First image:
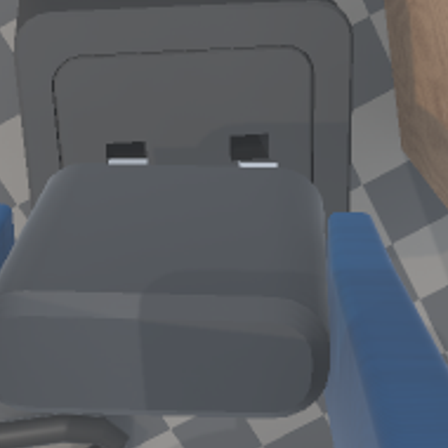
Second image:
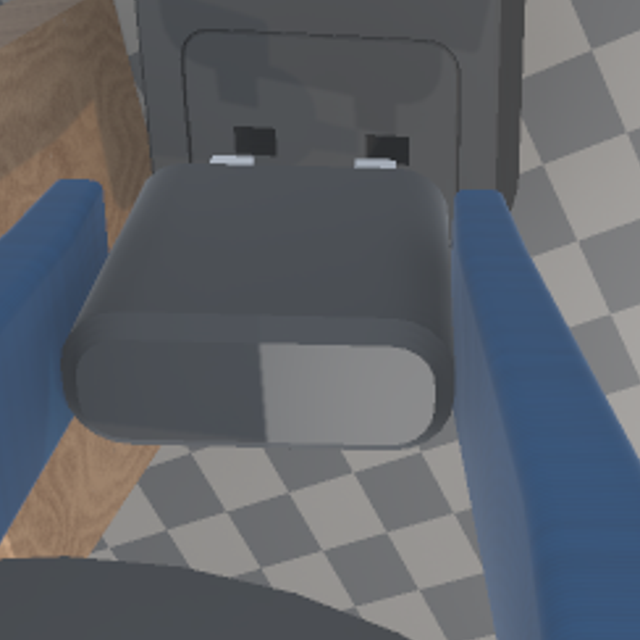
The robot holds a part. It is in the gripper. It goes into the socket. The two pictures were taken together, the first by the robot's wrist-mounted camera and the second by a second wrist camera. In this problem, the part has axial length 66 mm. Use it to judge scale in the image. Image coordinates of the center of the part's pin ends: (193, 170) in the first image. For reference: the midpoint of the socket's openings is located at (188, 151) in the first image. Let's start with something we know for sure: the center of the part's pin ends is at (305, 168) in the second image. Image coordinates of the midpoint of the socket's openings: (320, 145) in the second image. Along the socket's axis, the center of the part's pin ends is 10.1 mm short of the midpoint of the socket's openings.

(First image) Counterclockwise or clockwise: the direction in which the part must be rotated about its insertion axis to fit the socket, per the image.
counterclockwise

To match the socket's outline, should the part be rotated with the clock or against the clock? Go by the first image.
against

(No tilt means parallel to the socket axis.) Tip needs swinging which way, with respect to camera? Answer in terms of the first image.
Toward the camera.

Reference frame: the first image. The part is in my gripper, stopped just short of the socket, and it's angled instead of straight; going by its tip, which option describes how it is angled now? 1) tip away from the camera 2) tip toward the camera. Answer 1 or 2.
1

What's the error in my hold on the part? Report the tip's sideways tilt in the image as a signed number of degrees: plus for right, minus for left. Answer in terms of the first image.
10°

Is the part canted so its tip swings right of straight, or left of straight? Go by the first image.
Right
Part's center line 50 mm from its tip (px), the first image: (162, 305)
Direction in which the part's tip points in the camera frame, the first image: [0.01, -0.46, 0.89]
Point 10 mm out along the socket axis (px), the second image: (304, 167)
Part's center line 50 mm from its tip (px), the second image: (271, 324)
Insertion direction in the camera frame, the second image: [0.19, -0.44, 0.88]
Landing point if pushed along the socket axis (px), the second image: (321, 146)
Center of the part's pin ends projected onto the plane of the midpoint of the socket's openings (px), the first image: (187, 150)

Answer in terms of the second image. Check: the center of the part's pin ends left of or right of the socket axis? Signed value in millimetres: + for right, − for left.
0.2

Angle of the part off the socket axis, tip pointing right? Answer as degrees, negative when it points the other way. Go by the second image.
-11

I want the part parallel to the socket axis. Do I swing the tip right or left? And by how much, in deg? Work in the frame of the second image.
Right, 11°

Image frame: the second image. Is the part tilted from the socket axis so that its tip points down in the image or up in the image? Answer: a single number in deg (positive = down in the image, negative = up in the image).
-1
